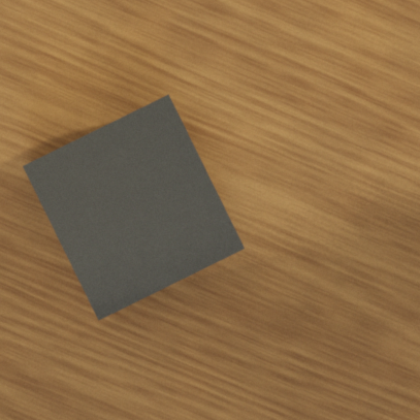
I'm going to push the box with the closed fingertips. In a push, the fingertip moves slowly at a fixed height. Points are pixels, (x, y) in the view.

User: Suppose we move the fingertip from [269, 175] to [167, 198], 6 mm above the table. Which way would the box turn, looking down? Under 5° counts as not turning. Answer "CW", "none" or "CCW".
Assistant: none

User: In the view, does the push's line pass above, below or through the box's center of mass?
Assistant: Through it

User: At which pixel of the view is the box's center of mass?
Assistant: [132, 208]

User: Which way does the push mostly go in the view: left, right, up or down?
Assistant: left
